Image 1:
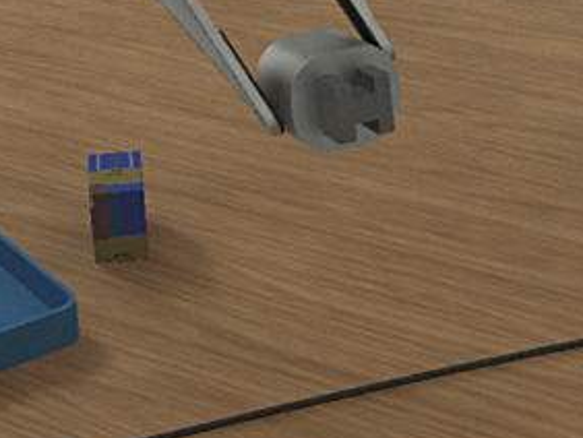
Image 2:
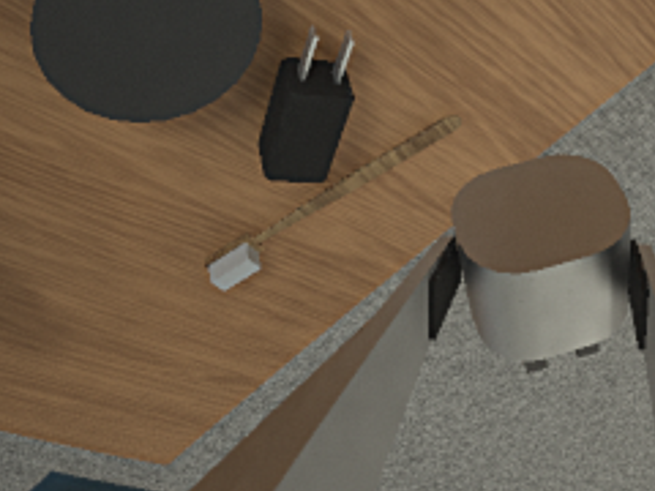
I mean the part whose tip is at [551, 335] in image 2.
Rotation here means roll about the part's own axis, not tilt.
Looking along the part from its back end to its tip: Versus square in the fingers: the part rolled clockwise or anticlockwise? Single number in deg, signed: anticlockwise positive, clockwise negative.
21
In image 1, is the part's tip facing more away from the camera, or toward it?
Toward
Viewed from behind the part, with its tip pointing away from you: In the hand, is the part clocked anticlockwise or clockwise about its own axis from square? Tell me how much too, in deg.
Anticlockwise, 21°
